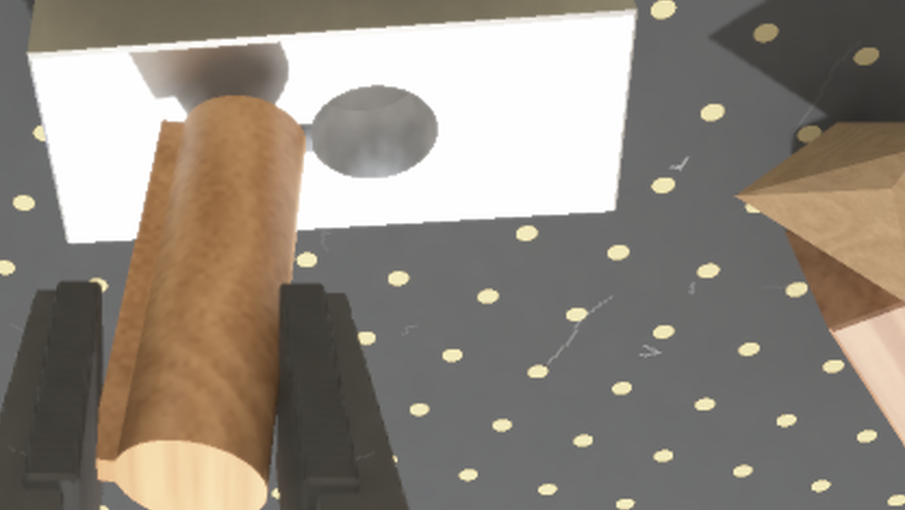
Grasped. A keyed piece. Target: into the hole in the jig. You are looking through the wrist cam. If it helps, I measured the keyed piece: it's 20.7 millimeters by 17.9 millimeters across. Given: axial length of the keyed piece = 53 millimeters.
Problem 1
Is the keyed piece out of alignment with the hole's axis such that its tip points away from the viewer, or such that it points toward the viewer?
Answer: toward
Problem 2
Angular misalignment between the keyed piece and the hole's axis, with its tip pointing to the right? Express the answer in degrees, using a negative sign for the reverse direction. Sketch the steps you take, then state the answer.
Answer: Tip at (243, 139)
50 mm back along its center line: (193, 458)
If it were straight, that would be at (256, 442)
The difference has a component of 66.5 px to the left
At about 8.64 px/mm, that's 66.5 / 8.64 = 7.7 mm
Its rear end leans asin(7.7 / 50) = 9° that way, so its tip points to the right
So: 9
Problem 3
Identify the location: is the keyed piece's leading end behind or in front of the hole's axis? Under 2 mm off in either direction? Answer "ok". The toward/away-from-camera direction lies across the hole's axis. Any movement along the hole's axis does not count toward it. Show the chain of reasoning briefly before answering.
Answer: Tip at (243, 139), hole at (373, 133)
Gap along the axis ≈ 5.6 mm
Pushed straight in, it lands at (242, 112)
Its miss has a component of 31.8 px toward the viewer
Scale that way ≈ 5.04 px/mm
Offset = 31.8 / 5.04 = 6.3 mm
So: in front
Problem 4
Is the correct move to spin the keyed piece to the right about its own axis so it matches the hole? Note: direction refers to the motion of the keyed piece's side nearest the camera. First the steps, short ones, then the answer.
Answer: Across its tip, its midline runs from (171, 131) to (316, 147)
Matched to the hole, that would run from (172, 136) to (316, 142)
So it's rolled about 6° to the right
So: no
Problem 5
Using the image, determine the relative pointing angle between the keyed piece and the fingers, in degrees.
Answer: 26
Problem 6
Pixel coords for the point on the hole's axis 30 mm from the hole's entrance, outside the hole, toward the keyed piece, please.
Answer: (397, 292)
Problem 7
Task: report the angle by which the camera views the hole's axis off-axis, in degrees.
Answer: 44
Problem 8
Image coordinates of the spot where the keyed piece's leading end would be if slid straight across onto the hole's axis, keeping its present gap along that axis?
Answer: (377, 160)
